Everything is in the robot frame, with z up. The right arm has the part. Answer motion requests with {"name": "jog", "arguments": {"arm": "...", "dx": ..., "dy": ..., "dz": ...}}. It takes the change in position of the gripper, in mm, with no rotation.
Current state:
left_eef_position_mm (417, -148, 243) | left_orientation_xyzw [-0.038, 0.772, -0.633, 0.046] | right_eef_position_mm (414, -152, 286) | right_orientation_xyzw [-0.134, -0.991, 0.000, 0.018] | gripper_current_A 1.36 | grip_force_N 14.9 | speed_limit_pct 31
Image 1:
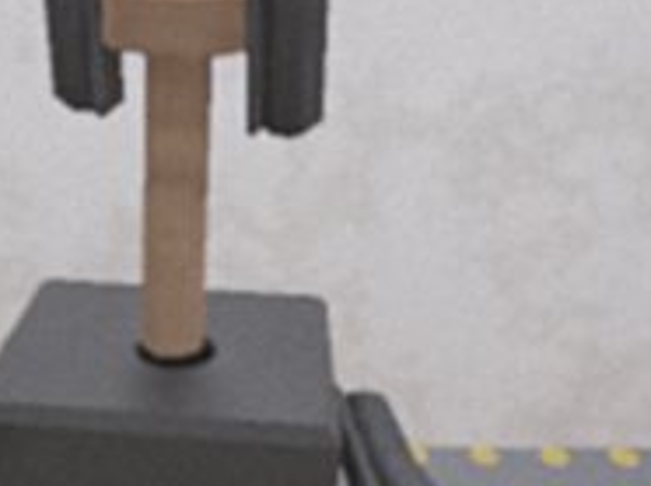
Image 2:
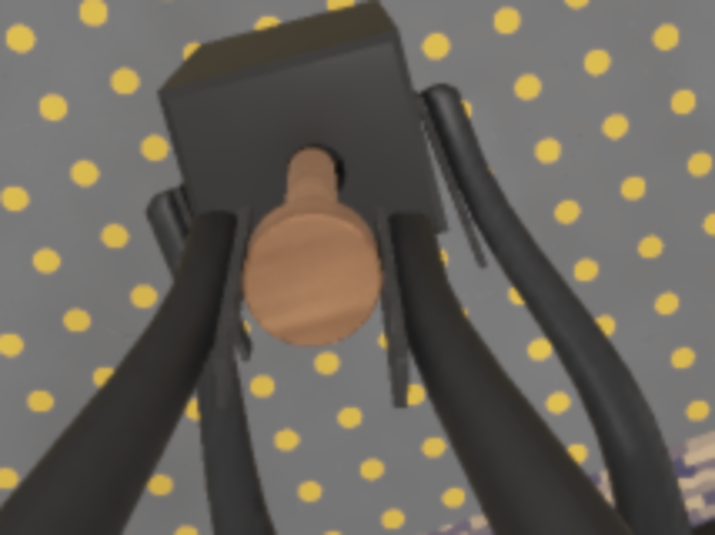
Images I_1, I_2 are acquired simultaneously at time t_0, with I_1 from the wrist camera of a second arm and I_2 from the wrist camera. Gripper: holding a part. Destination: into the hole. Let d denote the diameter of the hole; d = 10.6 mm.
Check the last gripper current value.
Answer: 1.36 A
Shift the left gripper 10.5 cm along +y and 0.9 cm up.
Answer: {"name": "jog", "arguments": {"arm": "left", "dx": 0, "dy": 105, "dz": 9}}
